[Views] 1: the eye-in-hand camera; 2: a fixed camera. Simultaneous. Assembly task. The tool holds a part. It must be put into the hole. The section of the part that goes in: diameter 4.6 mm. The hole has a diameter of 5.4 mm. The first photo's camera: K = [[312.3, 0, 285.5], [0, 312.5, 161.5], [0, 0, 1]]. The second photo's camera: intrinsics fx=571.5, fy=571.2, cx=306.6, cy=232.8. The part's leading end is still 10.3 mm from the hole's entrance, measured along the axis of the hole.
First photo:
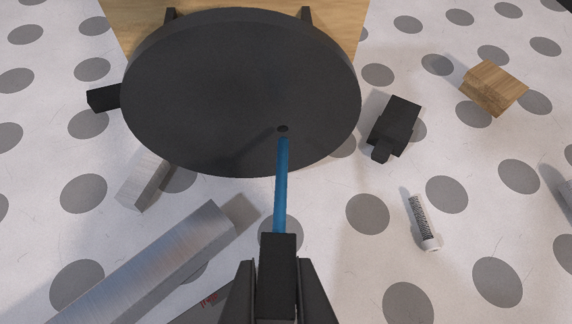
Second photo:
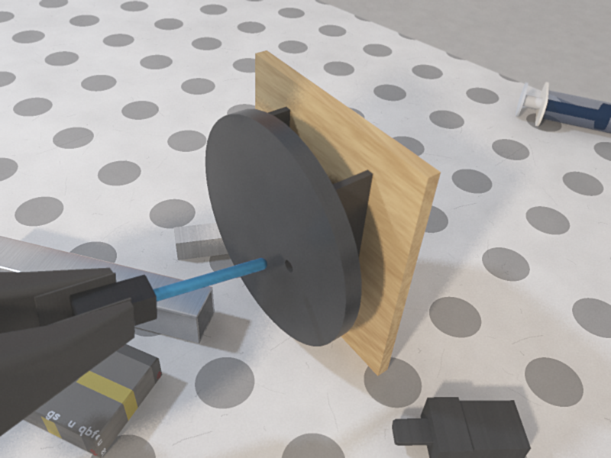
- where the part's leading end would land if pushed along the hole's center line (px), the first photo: (281, 118)
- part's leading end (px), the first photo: (283, 137)
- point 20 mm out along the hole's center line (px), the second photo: (246, 287)
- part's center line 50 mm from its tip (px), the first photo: (277, 254)
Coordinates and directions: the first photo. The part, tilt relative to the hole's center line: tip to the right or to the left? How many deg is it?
right, 6°
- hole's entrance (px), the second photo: (288, 266)
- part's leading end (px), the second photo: (266, 262)
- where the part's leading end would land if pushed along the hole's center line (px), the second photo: (288, 252)
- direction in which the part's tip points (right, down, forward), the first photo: [0.03, -0.80, 0.59]
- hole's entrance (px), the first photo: (282, 128)
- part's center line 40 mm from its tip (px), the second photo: (165, 292)
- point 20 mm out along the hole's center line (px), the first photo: (285, 166)
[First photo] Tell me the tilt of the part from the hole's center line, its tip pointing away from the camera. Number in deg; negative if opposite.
6
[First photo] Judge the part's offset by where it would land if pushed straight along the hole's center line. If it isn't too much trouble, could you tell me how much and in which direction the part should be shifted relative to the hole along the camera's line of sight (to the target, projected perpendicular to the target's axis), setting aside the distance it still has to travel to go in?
7 mm away from the camera
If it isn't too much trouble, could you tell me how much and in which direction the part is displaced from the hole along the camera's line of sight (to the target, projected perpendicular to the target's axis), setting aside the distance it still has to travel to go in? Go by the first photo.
7 mm toward the camera
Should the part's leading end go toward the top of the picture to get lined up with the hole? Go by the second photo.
no
